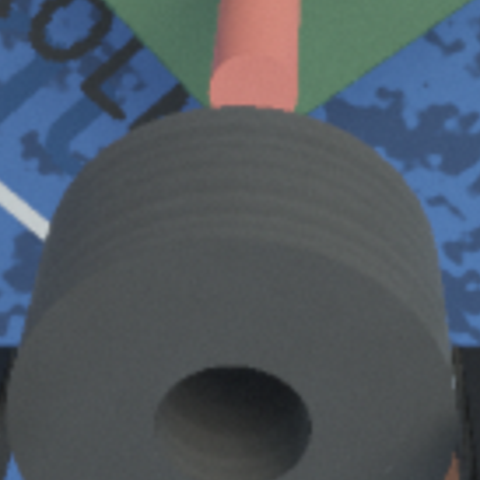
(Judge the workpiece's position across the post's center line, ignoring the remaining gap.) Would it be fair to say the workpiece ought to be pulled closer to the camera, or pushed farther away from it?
pulled
